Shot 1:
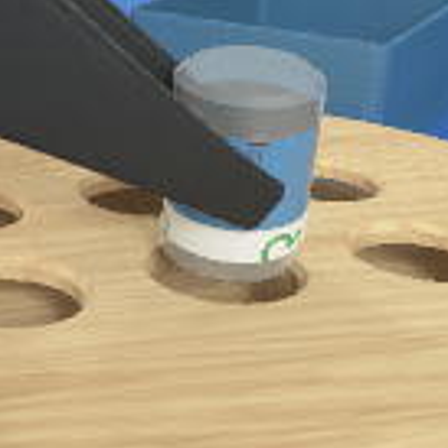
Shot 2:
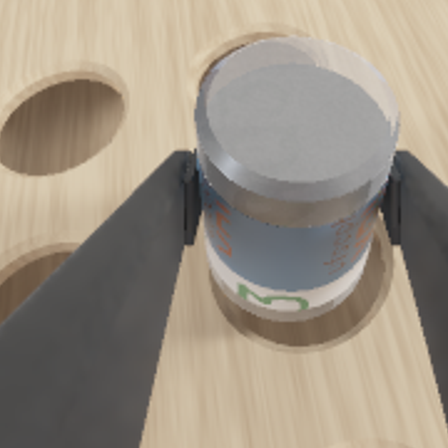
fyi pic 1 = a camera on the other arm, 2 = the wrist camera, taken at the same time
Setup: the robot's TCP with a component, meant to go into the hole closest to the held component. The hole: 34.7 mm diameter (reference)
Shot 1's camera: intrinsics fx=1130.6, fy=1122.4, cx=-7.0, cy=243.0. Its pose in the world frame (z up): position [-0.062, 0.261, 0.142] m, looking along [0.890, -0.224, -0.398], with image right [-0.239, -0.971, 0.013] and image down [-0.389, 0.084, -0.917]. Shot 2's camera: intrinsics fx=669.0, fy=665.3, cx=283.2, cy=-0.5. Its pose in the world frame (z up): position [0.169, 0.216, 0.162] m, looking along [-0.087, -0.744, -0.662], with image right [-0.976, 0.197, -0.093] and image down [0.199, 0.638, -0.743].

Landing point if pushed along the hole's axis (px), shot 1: (227, 263)
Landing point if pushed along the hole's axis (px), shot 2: (287, 251)
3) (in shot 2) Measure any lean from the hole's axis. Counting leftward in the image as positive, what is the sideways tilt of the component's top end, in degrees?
-7°
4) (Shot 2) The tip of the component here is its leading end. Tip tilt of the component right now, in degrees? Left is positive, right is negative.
+7°
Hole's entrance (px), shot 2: (300, 255)
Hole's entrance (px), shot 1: (225, 268)
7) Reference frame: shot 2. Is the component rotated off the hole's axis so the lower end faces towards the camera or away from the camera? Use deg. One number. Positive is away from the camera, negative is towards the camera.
2
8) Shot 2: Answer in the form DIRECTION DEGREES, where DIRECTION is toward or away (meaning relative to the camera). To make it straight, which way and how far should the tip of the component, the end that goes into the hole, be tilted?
toward 2
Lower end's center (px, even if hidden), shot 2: (286, 243)
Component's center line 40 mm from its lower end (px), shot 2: (295, 128)
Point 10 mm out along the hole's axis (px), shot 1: (229, 230)
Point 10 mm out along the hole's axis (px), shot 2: (296, 231)
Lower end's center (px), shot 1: (229, 251)
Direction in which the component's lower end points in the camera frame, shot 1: [0.01, 0.86, 0.51]
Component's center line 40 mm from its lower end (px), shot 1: (247, 99)
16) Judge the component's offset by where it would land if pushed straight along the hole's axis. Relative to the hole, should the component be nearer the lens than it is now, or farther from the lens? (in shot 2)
Nearer
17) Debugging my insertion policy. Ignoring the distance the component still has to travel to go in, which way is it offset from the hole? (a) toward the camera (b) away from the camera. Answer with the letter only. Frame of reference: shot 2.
b
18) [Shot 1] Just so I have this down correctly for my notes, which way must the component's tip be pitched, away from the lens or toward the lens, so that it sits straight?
Toward
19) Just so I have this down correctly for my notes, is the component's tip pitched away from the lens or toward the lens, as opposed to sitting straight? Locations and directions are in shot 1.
Away
